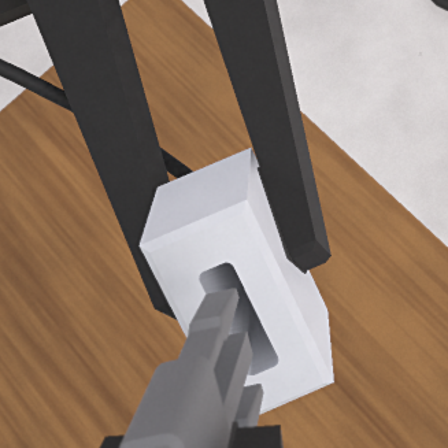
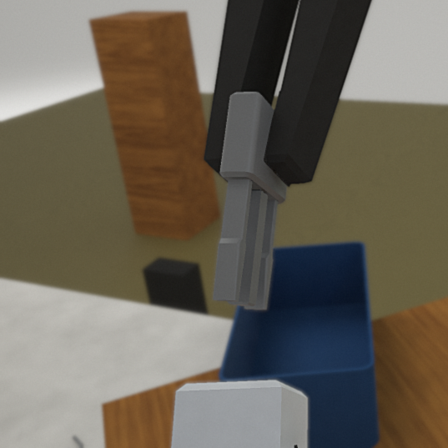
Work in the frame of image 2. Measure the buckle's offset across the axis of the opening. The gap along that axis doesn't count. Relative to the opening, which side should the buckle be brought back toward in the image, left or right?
Right
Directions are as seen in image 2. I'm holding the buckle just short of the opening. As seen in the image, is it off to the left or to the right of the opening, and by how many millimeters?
To the left, 3.1 mm
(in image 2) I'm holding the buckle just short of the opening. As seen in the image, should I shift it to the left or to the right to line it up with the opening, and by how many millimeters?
To the right, 3.1 mm
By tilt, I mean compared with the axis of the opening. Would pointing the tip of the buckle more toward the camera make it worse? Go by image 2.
No
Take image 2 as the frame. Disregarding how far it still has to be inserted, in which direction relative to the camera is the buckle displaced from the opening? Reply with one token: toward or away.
toward
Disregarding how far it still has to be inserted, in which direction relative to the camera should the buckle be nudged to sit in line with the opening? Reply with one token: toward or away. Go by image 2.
away
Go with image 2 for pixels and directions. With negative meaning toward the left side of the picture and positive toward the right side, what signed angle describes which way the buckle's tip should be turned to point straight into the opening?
+4°
